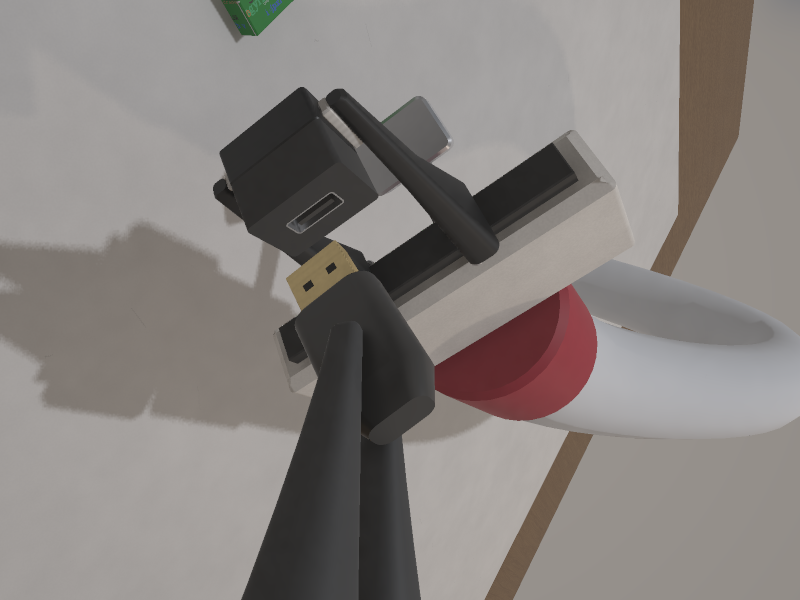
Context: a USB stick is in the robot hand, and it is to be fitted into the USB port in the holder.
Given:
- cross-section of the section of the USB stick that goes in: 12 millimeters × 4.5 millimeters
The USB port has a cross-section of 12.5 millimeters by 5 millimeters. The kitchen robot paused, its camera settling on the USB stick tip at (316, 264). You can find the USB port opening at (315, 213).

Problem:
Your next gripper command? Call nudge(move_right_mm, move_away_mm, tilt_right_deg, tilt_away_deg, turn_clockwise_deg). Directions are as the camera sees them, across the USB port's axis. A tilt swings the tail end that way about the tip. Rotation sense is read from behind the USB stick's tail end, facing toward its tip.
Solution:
nudge(3.9, 9.8, -4, 15, -6)
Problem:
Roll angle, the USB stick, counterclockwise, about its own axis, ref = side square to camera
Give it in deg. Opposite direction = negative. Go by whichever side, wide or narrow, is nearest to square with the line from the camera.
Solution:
+13.3
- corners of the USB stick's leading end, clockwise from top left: (284, 278), (334, 238), (346, 251), (298, 289)
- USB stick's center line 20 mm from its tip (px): (355, 335)
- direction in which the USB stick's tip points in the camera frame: [-0.42, -0.64, 0.65]
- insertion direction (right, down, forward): [-0.39, -0.81, 0.44]
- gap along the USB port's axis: 0.018 m
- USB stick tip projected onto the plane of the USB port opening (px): (286, 193)
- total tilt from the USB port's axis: 15.8 degrees
